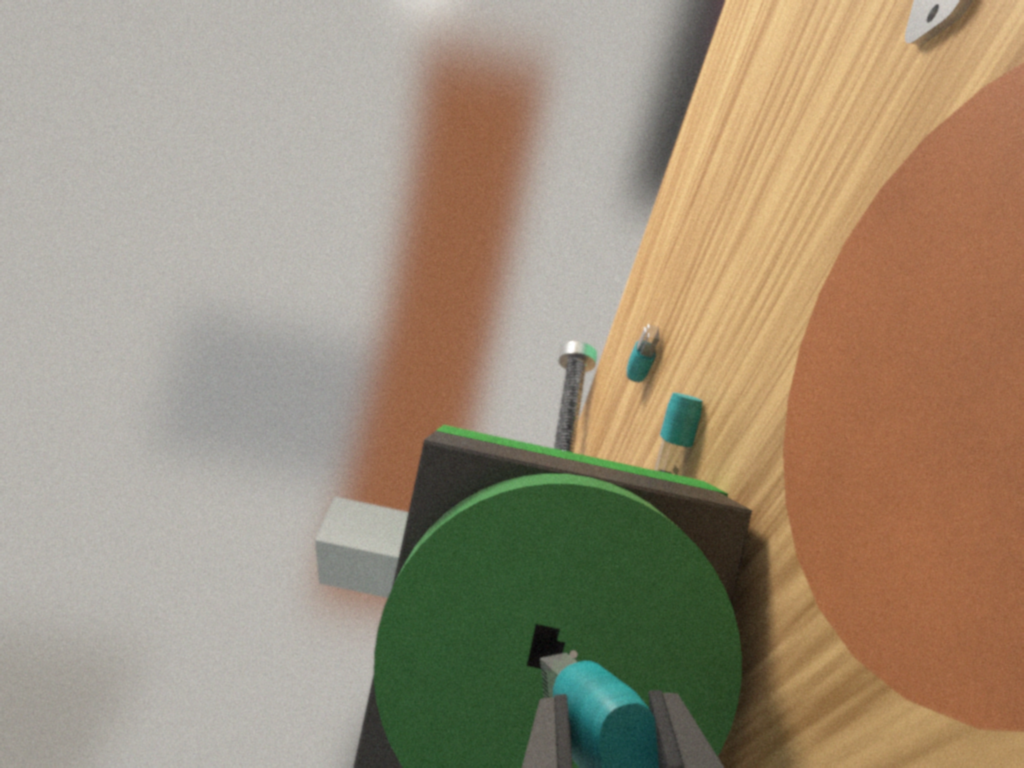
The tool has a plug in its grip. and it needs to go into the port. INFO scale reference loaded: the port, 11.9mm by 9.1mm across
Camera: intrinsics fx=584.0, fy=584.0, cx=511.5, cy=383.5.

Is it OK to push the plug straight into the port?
Not yet. Tilt the plug's rear end 18 degrees to the left and 6 degrees away from the viewer, pivoting on its tip. Twist it 17 degrees clockwise, as seen from its rear end. Move the plug 1.7 mm to the left and 2.3 mm away from the viewer. Then slide it straight in.
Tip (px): (555, 681)
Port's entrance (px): (543, 647)
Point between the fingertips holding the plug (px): (608, 714)
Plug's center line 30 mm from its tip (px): (615, 737)
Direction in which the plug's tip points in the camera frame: [-0.30, 0.13, 0.94]
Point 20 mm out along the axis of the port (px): (548, 686)
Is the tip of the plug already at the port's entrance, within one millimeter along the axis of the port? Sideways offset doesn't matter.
No
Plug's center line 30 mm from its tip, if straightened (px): (569, 766)
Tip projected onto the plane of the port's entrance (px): (548, 638)
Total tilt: 19 degrees
